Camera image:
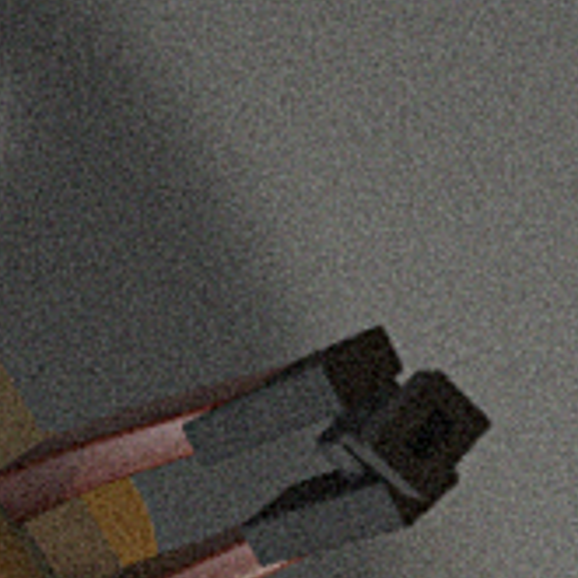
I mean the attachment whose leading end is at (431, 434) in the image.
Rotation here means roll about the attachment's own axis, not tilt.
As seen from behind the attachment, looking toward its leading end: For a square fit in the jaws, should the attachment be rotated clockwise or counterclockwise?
counterclockwise
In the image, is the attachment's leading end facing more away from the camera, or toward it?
toward
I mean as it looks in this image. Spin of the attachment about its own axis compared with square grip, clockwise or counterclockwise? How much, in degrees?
counterclockwise, 19°
